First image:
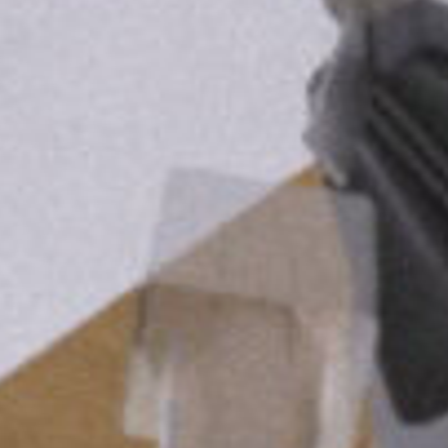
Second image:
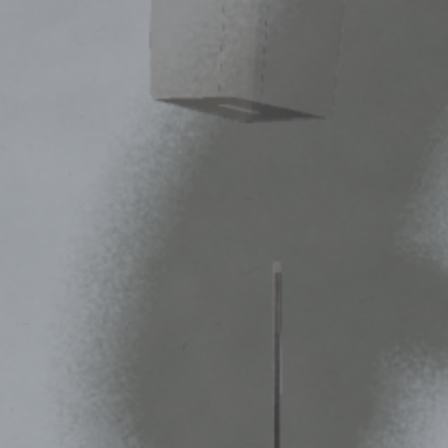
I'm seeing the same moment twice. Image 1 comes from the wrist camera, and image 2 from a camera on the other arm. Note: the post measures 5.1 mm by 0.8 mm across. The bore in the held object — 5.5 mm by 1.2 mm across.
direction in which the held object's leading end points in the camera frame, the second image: [-0.07, 0.88, 0.47]
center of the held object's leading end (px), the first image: (259, 249)
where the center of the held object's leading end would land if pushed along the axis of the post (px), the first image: (284, 182)
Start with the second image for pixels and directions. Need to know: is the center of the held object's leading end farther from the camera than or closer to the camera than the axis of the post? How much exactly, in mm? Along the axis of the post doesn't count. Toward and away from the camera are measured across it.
farther, 0.5 mm
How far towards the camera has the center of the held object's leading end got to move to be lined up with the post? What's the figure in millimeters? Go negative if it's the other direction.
0.5
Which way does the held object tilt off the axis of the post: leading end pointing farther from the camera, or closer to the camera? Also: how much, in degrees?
farther, 4 deg
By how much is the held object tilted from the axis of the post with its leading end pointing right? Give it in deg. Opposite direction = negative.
-4
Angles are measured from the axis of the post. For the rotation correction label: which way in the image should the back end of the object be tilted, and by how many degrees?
Left, 4°
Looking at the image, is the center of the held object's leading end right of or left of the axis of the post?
left
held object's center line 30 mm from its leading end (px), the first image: (242, 428)
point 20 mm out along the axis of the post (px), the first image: (292, 251)
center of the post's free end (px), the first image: (323, 159)
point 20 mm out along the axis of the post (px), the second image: (278, 47)
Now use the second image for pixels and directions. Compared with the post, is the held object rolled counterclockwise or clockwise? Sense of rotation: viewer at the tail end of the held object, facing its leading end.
counterclockwise
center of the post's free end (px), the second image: (277, 267)
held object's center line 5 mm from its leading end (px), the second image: (242, 50)
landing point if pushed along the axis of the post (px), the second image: (241, 266)
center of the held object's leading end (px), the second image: (239, 108)
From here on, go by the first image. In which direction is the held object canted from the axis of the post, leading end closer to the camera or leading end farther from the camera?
farther
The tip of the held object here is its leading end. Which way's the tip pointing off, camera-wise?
Away from the camera.
